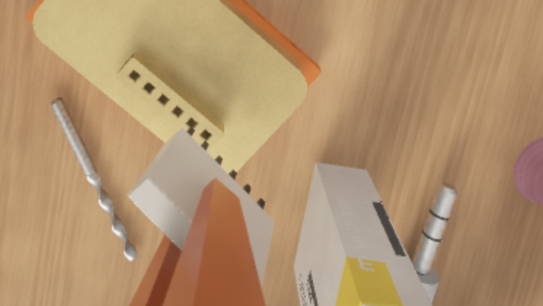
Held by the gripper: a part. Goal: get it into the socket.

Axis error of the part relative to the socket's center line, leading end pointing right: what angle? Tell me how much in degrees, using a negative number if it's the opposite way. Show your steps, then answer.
Leading end at (226, 165)
10 mm back along its center line: (218, 183)
If it were straight, that would be at (226, 185)
The difference has a component of 7.5 px left
At about 4.18 px/mm, that's 7.5 / 4.18 = 1.8 mm
Its tail end leans asin(1.8 / 10) = 10° that way, so its leading end points right
=> 10

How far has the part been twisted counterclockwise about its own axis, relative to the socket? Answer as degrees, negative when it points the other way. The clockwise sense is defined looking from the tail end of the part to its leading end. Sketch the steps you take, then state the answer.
Across its leading end, its midline runs from (189, 128) to (263, 203)
Matched to the socket, that would run from (187, 129) to (264, 202)
So it's rolled about 3° clockwise
=> -3

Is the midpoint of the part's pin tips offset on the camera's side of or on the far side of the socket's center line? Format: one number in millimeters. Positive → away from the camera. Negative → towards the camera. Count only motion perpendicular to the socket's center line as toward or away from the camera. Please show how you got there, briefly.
Leading end at (226, 165), socket at (170, 105)
Gap along the axis ≈ 11.3 mm
Pushed straight in, it lands at (226, 146)
Its miss has a component of 35.5 px away from the camera
Scale that way ≈ 3.5 px/mm
Offset = 35.5 / 3.5 = 10.1 mm
=> 10.1

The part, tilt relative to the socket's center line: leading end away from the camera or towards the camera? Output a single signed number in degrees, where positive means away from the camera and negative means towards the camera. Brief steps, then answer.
If it were straight, the part would be seen about 26° from end-on
It's seen about 25° from end-on
Its tail end leans 26 - 25 = 1° towards the camera, so its leading end points away from the camera
=> 1
